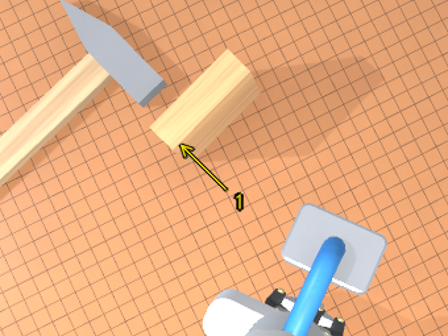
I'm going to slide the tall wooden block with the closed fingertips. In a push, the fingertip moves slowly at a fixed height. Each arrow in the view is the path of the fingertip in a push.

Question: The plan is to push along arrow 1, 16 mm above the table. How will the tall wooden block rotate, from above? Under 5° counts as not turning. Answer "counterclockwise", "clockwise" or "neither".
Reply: clockwise
